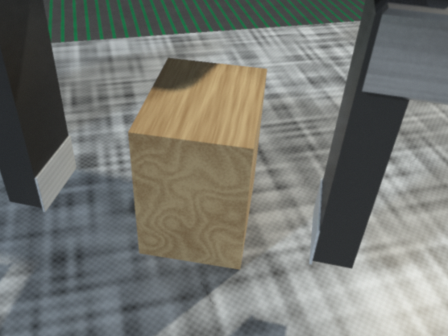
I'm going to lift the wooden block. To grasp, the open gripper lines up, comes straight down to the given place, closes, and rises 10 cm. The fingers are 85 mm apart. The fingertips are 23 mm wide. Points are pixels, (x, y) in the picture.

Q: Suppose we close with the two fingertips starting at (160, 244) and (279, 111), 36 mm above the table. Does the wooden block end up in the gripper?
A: Yes
